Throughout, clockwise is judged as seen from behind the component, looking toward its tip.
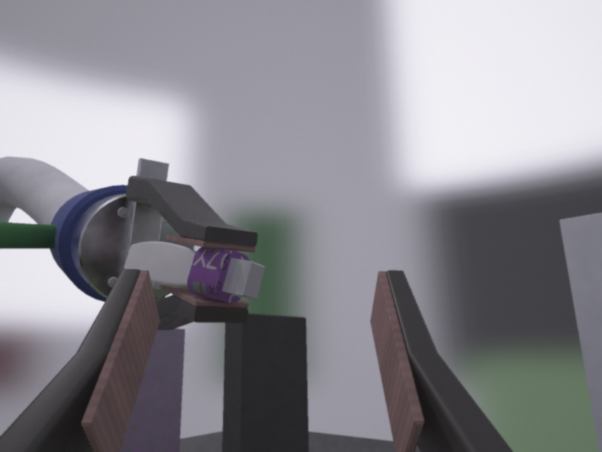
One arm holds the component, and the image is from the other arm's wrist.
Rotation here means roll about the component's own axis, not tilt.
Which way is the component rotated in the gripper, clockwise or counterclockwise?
Counterclockwise
